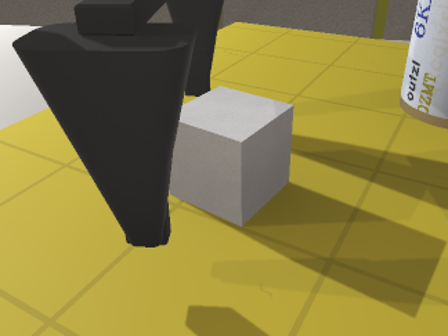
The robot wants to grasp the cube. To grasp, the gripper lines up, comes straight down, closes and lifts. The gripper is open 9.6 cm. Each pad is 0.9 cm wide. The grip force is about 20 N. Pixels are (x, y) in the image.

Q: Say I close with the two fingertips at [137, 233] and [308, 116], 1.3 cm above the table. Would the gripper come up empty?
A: No
